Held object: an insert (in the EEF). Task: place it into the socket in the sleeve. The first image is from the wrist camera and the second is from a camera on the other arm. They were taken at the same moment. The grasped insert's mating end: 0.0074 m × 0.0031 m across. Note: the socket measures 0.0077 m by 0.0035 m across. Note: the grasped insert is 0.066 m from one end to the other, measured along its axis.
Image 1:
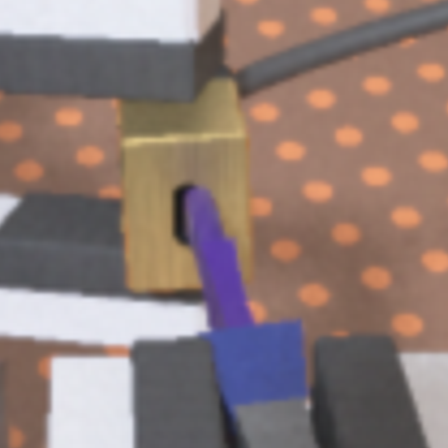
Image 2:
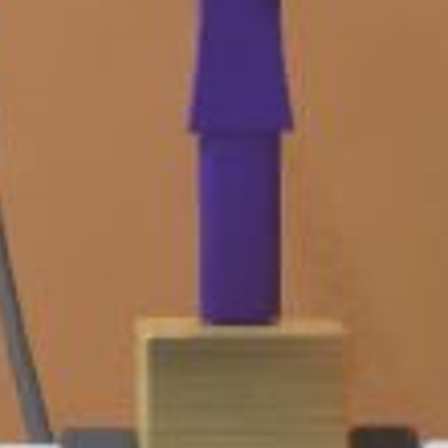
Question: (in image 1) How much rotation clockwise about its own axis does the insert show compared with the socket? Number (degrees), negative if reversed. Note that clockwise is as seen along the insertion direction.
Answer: -2.4
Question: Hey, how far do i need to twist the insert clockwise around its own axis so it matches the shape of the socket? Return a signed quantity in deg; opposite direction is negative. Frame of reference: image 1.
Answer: +2.4
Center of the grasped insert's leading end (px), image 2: [240, 320]
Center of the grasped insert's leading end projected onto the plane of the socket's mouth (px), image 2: [240, 322]
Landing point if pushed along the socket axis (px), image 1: [200, 216]
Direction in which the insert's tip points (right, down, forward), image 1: [-0.08, -0.44, 0.90]
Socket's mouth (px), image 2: [239, 324]
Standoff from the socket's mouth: 0.000 m
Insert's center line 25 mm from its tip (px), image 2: [239, 39]
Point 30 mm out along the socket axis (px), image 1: [207, 341]
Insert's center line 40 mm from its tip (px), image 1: [253, 393]
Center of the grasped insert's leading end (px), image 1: [200, 216]
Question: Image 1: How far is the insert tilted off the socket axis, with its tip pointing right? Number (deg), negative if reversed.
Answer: -2.8
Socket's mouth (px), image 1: [187, 215]
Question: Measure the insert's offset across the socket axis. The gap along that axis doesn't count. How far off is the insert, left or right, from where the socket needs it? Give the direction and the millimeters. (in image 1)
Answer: 1 mm right
